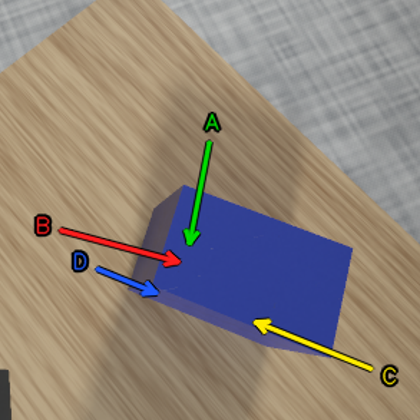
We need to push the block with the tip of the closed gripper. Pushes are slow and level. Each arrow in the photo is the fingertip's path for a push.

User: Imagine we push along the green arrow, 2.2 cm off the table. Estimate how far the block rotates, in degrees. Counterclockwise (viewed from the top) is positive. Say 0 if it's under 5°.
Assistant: 37
